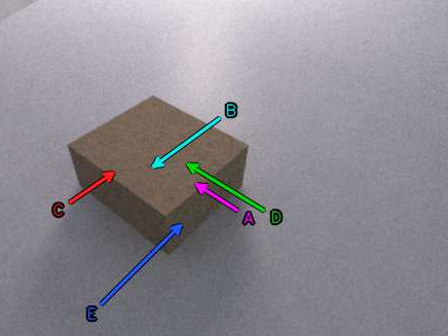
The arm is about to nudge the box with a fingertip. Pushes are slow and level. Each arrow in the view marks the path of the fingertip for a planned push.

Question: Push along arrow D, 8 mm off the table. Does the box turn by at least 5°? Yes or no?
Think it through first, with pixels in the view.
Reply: The push goes from [263, 210] to [188, 164].
In the view, it goes mostly left.
The center of mass is at [159, 166]. Projected to the push's height, it's at [160, 175].
The push's line passes above the center of mass.
Pushing left, above the center of mass, turns it counterclockwise.
Answer: Yes
